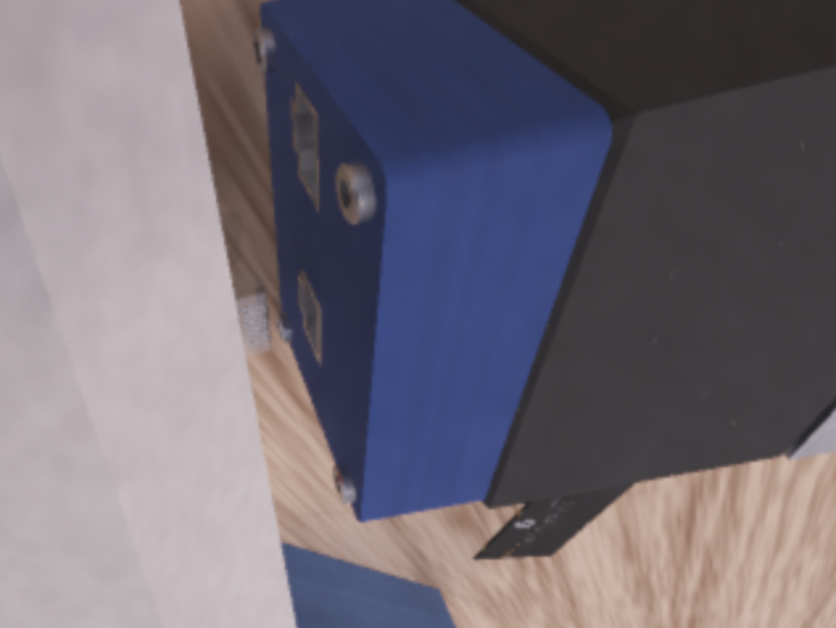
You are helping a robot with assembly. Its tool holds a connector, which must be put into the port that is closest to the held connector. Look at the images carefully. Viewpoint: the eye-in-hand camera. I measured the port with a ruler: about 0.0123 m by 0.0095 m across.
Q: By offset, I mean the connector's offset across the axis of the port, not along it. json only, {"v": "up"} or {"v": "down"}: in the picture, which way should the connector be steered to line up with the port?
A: {"v": "down"}
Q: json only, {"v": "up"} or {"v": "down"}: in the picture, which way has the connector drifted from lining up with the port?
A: {"v": "up"}
